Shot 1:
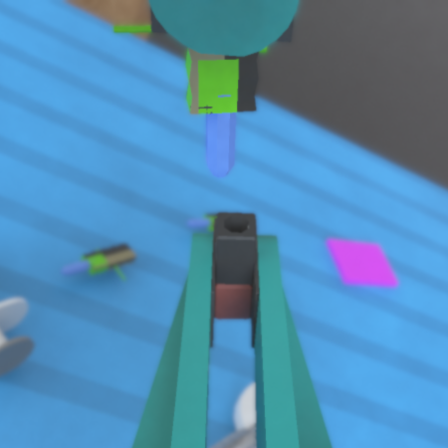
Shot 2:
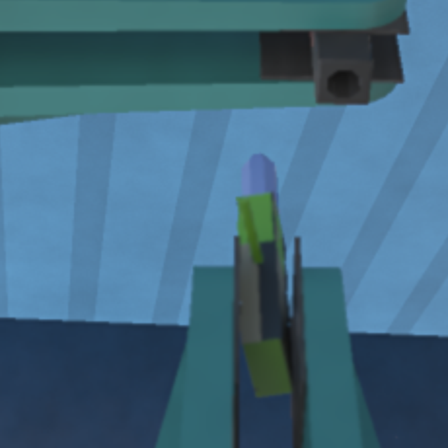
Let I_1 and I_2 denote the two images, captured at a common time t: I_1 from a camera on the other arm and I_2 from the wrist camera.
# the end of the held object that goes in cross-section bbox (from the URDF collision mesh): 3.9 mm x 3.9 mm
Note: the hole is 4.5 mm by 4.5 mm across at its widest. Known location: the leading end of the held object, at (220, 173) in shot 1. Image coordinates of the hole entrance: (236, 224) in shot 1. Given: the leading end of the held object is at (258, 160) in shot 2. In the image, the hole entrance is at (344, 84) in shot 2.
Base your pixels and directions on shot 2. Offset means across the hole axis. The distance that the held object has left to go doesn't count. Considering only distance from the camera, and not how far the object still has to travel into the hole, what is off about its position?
It is too close to the camera
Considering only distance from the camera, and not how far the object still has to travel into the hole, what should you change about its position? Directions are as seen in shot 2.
Move it farther from the camera
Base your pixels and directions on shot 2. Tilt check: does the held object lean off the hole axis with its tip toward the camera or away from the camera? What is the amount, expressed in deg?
0°
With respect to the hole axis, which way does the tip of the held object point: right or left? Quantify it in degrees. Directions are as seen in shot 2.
1° left
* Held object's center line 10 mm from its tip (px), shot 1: (221, 112)
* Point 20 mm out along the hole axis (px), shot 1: (241, 130)
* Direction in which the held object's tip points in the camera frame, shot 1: [-0.11, 0.70, 0.71]
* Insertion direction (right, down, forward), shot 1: [-0.12, 0.68, 0.72]
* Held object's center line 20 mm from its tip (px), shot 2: (264, 278)
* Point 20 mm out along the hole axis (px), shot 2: (353, 181)
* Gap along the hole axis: 20 mm
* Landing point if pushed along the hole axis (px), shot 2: (257, 61)
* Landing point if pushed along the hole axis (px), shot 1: (217, 269)
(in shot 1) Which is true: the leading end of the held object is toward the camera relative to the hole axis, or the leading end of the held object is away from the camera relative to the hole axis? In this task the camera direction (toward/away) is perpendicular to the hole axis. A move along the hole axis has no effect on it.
Toward
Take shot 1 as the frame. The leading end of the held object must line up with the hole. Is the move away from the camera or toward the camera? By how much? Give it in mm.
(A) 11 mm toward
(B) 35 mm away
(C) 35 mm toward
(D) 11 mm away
D
